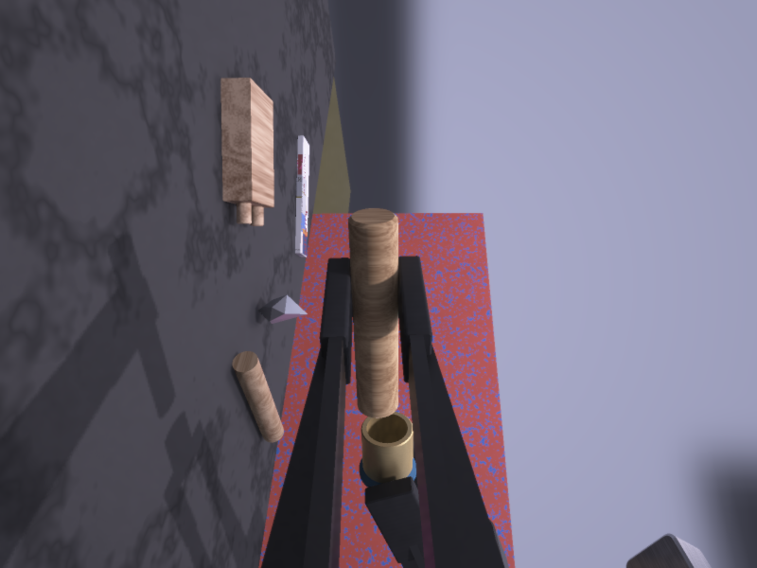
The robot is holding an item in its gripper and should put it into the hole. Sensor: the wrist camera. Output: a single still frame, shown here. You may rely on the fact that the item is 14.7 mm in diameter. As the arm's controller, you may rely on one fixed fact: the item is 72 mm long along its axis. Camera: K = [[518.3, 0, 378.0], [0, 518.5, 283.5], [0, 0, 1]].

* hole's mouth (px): (387, 427)
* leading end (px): (377, 405)
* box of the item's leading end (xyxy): [360, 394, 395, 418]
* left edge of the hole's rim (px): (366, 428)
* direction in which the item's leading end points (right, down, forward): [0.02, 0.88, 0.48]
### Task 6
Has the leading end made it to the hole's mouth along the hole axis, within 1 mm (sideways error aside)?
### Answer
no
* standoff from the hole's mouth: 11 mm
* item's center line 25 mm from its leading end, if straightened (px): (376, 348)
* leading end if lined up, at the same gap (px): (386, 405)
